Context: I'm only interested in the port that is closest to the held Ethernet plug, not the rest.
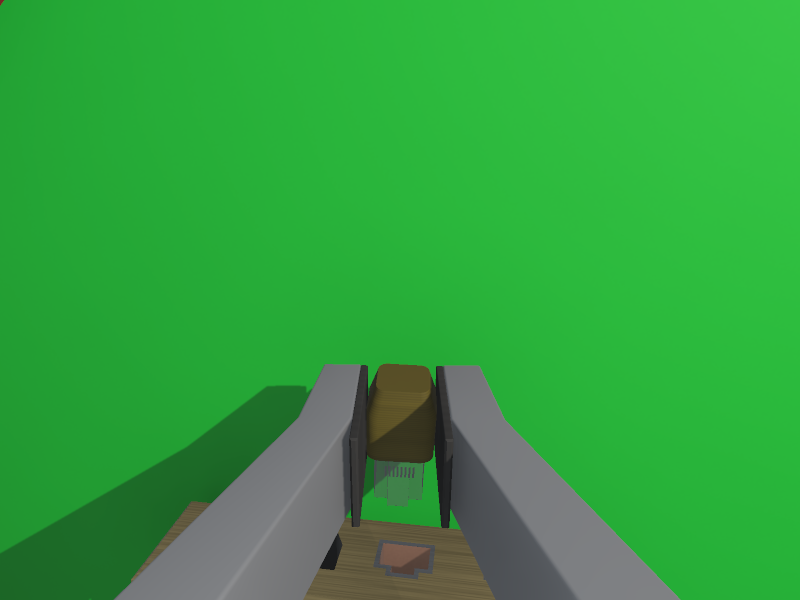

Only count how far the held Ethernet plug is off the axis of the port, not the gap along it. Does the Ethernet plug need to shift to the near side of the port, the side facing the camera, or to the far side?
near

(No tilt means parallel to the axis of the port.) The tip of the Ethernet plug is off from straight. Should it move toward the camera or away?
toward

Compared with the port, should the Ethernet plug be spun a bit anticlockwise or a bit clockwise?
clockwise

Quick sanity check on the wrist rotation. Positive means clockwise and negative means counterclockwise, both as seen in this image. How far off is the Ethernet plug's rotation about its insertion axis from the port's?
-5°

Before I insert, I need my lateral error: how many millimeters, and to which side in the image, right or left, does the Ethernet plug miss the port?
1.9 mm, left

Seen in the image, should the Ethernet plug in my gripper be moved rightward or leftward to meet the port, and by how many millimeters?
Rightward, 1.9 mm

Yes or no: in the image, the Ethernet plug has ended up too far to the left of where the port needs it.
Yes
